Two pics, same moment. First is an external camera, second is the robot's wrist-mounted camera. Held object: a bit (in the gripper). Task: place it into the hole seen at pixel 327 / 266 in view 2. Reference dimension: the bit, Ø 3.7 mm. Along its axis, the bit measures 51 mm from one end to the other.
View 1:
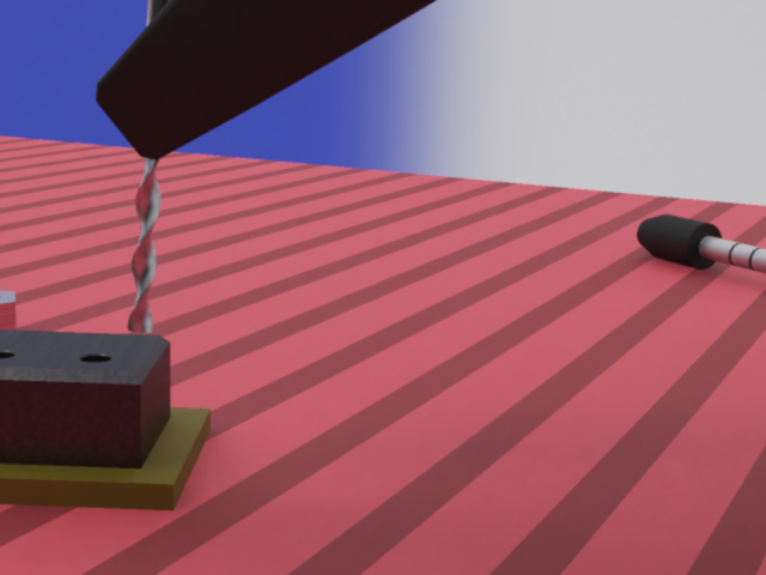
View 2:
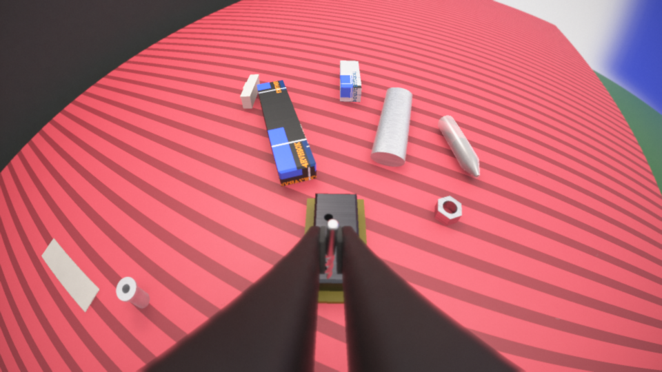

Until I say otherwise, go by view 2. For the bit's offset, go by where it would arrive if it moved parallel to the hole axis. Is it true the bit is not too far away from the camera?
Yes

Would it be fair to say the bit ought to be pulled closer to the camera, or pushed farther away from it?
pushed

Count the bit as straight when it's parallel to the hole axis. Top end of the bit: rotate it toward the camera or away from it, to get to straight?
Away

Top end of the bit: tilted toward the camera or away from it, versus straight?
Toward

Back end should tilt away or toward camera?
away
